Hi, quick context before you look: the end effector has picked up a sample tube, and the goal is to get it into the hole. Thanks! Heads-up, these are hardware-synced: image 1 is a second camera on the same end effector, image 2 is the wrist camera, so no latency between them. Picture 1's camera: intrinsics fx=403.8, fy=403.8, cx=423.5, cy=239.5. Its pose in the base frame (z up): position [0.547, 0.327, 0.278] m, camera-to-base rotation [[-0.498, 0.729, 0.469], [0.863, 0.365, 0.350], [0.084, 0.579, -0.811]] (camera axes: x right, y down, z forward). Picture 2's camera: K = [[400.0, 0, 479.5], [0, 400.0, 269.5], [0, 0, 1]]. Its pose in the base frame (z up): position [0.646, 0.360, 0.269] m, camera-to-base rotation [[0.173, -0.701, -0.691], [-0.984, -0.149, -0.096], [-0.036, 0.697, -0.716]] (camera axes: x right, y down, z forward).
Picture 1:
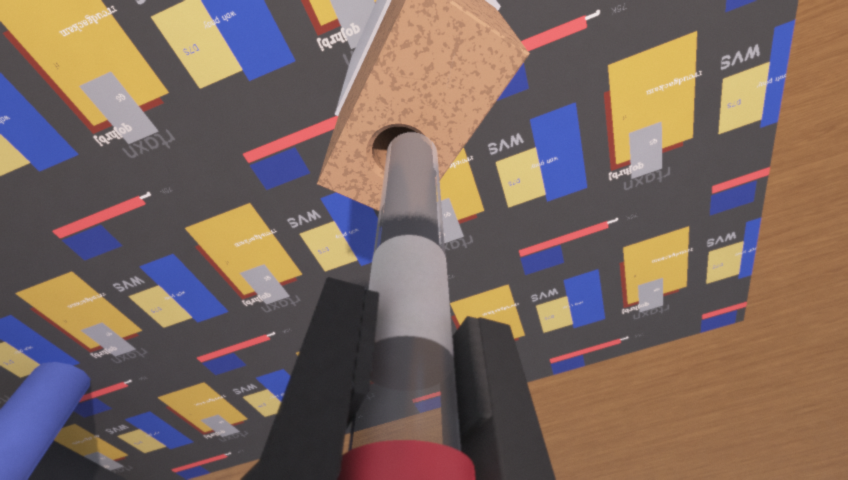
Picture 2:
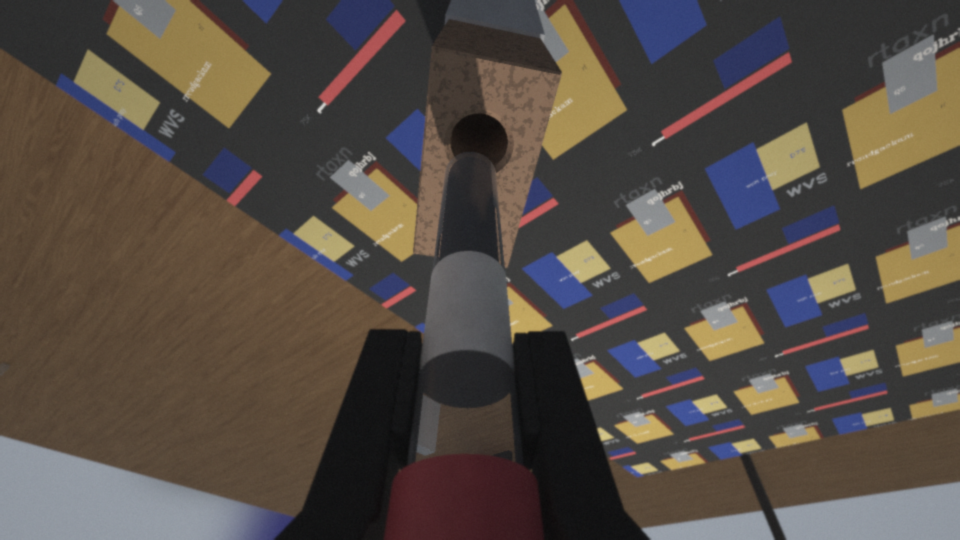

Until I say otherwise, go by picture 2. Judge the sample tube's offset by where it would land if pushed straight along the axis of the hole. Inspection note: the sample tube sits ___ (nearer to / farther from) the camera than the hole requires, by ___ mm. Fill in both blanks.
Farther from, 6 mm

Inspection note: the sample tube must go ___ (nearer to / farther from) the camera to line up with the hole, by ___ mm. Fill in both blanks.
Nearer to, 6 mm
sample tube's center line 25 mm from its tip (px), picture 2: [469, 222]
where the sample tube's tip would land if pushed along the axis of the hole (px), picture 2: [471, 163]

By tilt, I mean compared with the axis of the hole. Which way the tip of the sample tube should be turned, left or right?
It should be turned to the right.
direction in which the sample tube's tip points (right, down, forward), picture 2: [-0.01, -0.63, 0.77]
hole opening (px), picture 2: [478, 145]

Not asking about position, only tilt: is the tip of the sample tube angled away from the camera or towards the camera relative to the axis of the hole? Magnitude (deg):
towards, 1°
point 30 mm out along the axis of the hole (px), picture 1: [397, 212]
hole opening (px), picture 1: [399, 154]
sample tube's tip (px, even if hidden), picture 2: [470, 175]
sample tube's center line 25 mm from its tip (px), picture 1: [410, 203]

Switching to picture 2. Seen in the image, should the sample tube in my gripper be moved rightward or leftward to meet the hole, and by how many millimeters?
Rightward, 2 mm

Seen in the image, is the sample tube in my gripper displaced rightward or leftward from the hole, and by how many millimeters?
Leftward, 2 mm
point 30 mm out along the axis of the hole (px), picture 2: [476, 192]
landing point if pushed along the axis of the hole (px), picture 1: [411, 141]
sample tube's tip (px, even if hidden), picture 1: [412, 154]
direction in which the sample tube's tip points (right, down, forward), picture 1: [-0.01, -0.63, 0.77]

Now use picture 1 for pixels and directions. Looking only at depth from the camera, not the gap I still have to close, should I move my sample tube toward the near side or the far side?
Toward the far side.

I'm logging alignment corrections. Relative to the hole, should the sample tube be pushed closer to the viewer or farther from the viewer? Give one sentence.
It should be pushed farther from the viewer.
